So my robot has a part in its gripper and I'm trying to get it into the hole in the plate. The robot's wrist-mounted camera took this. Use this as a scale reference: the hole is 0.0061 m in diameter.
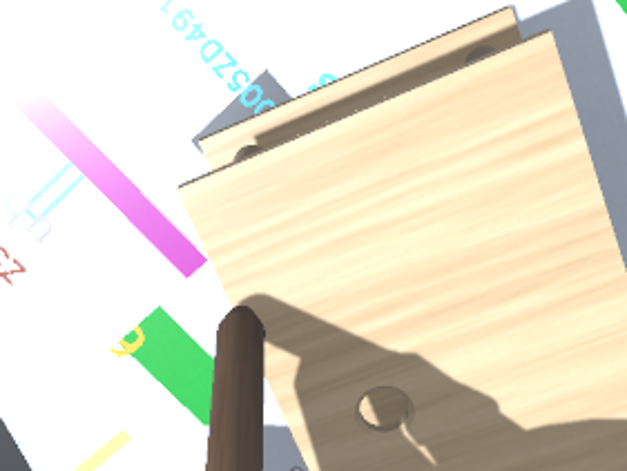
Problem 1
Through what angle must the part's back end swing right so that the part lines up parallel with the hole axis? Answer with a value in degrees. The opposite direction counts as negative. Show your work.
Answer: Tip at [241, 316]
20 mm back along its center line: [236, 424]
If it were straight, that would be at [229, 391]
The difference has a component of 5.8 px right
At about 9.82 px/mm, that's 5.8 / 9.82 = 0.6 mm
Its back end leans asin(0.6 / 20) = 2° that way, so its tip points left
Answer: -2
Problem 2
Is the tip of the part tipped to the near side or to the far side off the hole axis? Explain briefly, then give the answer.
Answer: Tip at [241, 316]
20 mm back along its center line: [236, 424]
If it were straight, that would be at [229, 391]
The difference has a component of 35.4 px to the far side
At about 8.79 px/mm, that's 35.4 / 8.79 = 4.0 mm
Its back end leans asin(4.0 / 20) = 12° that way, so its tip points to the near side
Answer: Near side
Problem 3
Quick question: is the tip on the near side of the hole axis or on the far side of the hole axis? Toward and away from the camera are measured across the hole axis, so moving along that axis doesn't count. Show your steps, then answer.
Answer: Tip at [241, 316], hole at [384, 412]
Gap along the axis ≈ 2.0 mm
Pushed straight in, it lands at [242, 310]
Its miss has a component of 102.3 px to the near side
Scale that way ≈ 7.46 px/mm
Offset = 102.3 / 7.46 = 13.7 mm
Answer: Near side
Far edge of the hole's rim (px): [383, 434]
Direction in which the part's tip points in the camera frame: [0.02, -0.59, 0.81]
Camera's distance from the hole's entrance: 13.1 cm
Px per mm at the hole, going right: 8.1
